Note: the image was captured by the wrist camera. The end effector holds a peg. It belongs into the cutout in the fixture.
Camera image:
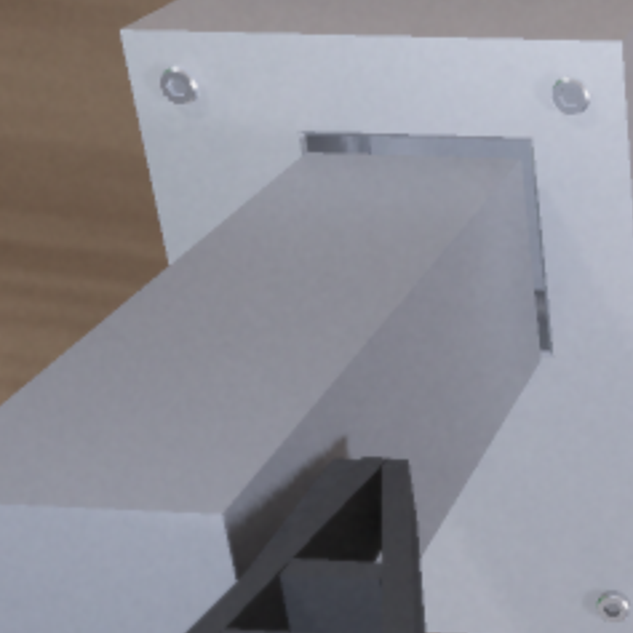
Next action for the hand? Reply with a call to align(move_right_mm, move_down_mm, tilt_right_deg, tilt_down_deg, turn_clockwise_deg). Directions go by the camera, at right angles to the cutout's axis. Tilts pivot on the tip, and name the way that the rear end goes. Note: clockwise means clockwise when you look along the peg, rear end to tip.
align(-0.3, -0.5, 0, 0, 0)
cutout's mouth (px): [429, 247]
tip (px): [426, 258]
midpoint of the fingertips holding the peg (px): [194, 479]
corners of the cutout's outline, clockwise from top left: [303, 135], [528, 142], [548, 353], [337, 345]
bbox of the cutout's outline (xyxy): [303, 135, 548, 353]
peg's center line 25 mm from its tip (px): [342, 357]
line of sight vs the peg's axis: 29°
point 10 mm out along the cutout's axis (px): [398, 283]
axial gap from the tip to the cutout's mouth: 2.1 mm
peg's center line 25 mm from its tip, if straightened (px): [342, 357]
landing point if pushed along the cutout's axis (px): [432, 251]
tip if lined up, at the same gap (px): [423, 254]
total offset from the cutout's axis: 0.6 mm
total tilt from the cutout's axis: 0°
